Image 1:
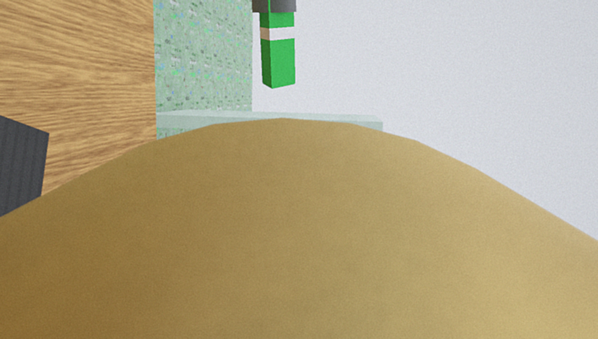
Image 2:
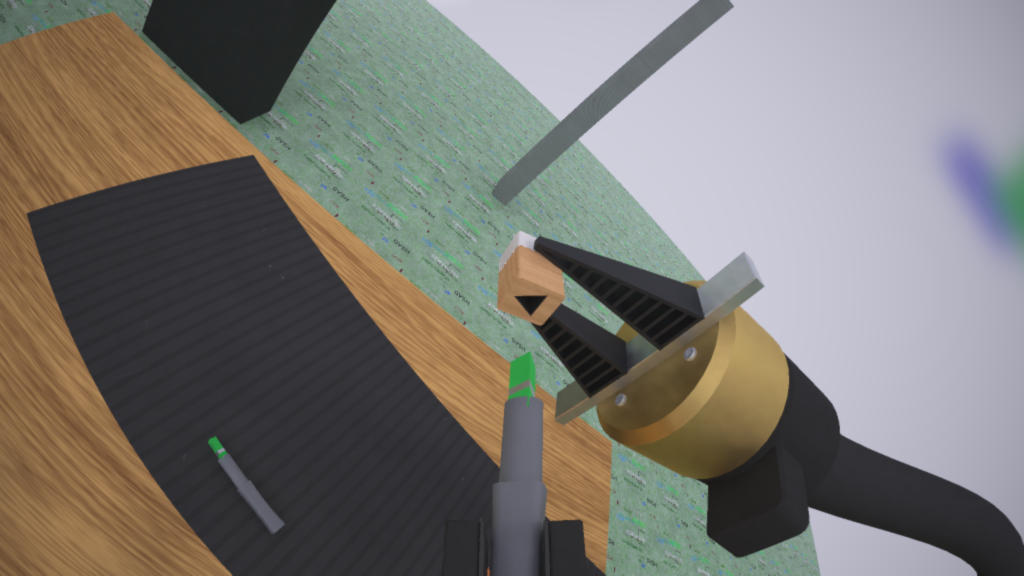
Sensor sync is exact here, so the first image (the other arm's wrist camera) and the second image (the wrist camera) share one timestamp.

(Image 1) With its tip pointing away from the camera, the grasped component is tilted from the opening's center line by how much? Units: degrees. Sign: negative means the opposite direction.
-2
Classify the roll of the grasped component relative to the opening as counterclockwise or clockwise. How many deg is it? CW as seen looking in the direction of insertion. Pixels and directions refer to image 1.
42 degrees counterclockwise
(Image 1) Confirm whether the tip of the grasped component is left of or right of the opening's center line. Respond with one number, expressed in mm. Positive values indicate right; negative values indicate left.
-4
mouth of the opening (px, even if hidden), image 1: [292, 171]
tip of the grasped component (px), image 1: [276, 85]
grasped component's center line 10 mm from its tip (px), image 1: [274, 36]
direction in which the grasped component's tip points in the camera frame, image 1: [0.02, 0.94, 0.34]
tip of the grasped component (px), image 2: [525, 359]
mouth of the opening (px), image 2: [530, 302]
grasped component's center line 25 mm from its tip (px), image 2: [522, 438]
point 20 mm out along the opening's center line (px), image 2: [532, 353]
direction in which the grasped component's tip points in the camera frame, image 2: [0.05, -0.68, 0.73]
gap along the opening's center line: 20 mm
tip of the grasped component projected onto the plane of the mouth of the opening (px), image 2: [524, 310]
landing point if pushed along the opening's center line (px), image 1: [276, 172]
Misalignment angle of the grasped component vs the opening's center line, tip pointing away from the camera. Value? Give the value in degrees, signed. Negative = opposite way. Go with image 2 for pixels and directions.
0
